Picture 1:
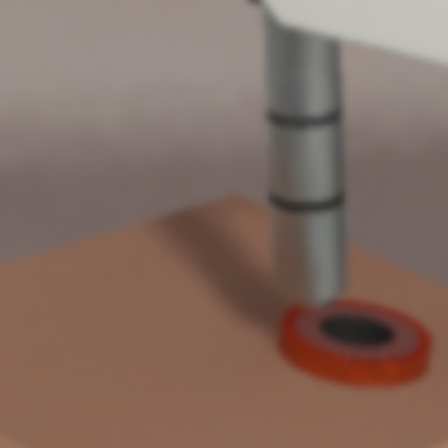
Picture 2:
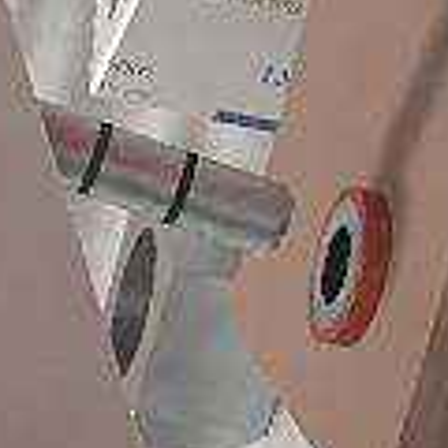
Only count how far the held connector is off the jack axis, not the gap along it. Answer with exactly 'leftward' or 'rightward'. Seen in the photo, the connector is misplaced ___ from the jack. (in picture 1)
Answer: leftward
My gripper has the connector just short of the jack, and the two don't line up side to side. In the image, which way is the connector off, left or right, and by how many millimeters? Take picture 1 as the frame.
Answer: Left, 4.2 mm
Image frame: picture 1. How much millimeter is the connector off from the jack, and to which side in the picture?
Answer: 4.2 mm to the left
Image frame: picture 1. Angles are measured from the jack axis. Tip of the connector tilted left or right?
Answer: Right
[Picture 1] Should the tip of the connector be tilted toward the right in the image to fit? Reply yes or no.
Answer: no
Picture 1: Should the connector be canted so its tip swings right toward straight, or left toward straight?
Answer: Left
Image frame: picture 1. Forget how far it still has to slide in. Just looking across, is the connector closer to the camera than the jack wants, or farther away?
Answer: closer
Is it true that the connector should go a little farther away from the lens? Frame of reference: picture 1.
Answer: Yes
